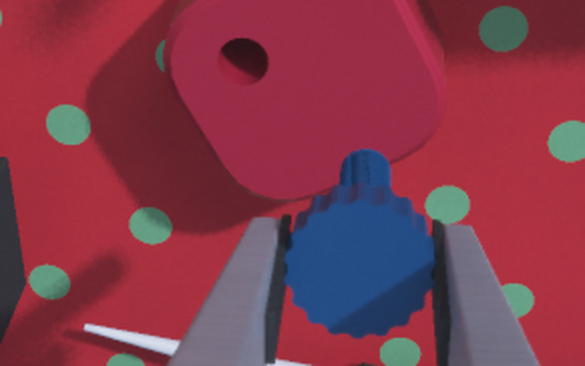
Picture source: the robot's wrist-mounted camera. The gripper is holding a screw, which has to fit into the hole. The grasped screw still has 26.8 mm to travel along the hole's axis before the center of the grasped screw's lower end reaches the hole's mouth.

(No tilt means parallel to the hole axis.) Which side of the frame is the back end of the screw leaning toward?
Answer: Left
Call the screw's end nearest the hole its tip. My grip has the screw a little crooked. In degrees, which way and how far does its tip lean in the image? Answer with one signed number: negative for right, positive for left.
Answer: -2°
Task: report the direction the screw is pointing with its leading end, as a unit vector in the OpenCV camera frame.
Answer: [0.09, -0.39, 0.91]
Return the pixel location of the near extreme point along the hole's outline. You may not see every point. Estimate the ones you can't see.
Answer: x=245, y=37
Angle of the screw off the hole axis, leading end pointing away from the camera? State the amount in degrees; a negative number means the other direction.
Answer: 10
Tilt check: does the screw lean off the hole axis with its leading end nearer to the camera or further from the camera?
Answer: further
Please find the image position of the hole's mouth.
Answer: x=243, y=61
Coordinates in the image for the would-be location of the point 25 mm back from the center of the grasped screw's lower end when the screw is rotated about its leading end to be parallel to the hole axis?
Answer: x=361, y=295
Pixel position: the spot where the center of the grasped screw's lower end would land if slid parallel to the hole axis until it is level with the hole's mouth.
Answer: x=369, y=73
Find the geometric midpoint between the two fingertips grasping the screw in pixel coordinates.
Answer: x=360, y=239
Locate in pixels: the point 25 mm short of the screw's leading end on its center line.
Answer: x=360, y=256
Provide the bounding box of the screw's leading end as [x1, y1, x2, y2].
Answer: [341, 148, 391, 195]
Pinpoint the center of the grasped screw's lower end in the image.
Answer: x=365, y=172
